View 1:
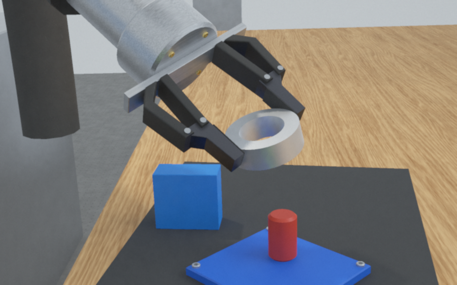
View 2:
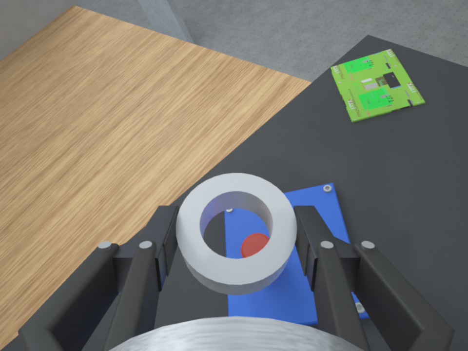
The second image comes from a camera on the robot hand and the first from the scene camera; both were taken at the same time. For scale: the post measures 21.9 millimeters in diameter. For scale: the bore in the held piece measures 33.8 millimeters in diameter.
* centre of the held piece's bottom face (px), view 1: (267, 148)
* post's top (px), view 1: (282, 213)
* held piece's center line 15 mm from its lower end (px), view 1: (262, 131)
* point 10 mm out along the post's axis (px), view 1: (282, 201)
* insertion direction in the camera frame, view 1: [0.03, 0.95, 0.31]
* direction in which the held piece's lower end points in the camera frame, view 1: [0.25, 0.83, 0.49]
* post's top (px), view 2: (255, 247)
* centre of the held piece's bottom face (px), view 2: (236, 238)
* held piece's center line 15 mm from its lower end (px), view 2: (236, 225)
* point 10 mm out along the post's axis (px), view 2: (251, 242)
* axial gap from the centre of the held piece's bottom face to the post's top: 49.3 mm
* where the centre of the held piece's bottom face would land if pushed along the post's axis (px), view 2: (260, 266)
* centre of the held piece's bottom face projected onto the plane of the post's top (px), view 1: (267, 210)

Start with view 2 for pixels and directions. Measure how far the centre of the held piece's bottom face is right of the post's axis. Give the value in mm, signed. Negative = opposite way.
2.7

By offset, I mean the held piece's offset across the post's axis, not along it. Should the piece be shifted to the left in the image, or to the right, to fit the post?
It should be shifted to the left.

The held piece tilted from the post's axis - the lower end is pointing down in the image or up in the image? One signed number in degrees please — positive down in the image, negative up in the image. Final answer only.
1

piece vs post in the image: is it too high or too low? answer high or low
low

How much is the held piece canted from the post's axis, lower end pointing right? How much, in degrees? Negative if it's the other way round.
-18

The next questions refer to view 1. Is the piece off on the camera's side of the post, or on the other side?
the other side
